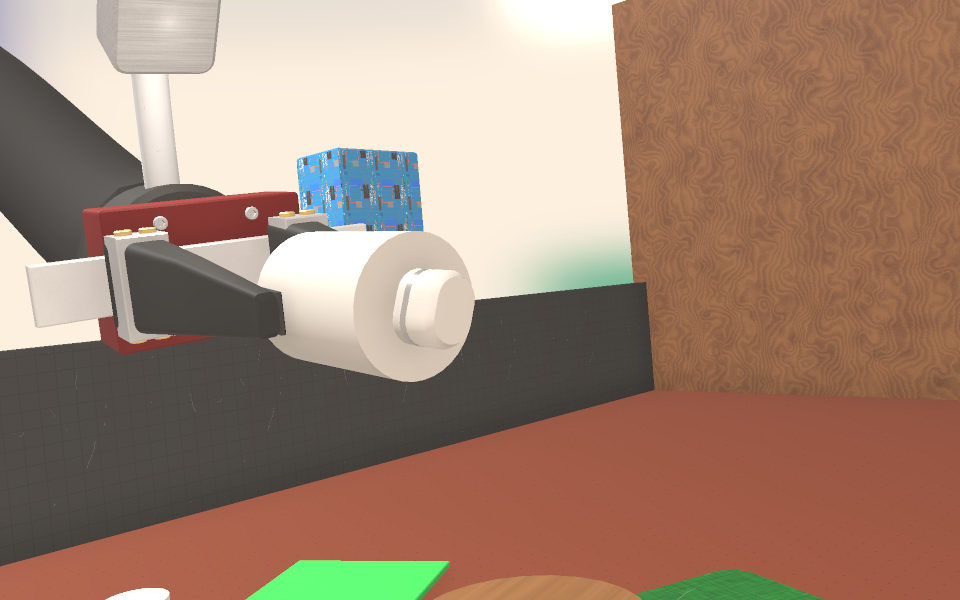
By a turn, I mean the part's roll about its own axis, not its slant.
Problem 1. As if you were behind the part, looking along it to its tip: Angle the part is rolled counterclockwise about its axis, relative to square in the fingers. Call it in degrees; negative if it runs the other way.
20
